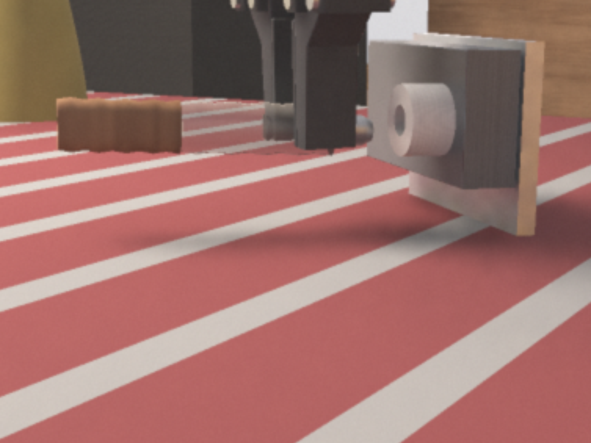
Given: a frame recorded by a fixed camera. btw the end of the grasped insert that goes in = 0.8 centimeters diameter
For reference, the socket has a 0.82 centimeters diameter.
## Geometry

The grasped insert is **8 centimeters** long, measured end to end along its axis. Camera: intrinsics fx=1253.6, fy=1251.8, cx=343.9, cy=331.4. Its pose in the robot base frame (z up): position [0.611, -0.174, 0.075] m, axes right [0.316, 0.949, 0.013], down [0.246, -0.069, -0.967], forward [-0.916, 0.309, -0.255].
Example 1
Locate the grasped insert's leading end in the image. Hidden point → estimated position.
[370, 130]
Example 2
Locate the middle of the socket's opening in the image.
[399, 120]
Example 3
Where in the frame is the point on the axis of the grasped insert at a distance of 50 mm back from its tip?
[178, 127]
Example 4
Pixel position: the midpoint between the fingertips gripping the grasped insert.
[309, 142]
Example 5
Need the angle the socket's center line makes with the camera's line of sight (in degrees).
69 degrees
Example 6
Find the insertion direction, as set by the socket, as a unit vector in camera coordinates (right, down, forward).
[0.95, -0.07, 0.31]
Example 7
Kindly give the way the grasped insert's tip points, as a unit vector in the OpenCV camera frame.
[0.97, -0.02, 0.24]
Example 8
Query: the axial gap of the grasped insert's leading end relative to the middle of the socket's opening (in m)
0.0065 m
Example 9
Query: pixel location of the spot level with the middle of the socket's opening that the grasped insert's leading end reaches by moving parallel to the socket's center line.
[394, 130]
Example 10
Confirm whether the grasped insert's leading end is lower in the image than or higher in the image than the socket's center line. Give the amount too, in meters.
Lower, 0.0025 m
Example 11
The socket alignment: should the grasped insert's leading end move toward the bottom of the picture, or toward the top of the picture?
Up
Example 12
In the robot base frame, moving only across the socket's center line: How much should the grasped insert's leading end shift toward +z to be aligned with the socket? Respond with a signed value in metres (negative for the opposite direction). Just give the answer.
0.0030
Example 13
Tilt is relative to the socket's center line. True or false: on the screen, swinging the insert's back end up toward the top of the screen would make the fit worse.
True
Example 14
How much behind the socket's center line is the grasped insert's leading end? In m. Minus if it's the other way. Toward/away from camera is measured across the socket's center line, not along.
0.0043
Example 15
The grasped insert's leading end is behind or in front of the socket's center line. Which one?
Behind
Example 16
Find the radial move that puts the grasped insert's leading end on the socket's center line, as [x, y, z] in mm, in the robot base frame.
[4.0, 0.0, 3.0]
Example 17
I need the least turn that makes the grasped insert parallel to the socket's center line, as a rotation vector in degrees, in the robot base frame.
[2, 0, 5]
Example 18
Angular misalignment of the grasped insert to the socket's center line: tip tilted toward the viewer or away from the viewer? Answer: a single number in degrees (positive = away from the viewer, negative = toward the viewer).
-5
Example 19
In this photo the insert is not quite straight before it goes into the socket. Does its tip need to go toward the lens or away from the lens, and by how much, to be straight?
Away from the lens, 5°
